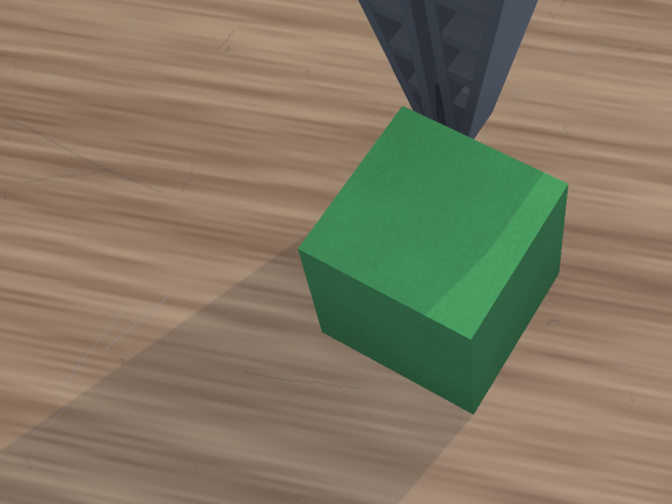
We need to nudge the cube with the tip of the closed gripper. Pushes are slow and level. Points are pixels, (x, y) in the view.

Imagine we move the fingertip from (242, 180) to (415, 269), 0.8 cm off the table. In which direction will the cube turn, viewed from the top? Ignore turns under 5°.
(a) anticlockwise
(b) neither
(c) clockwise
b
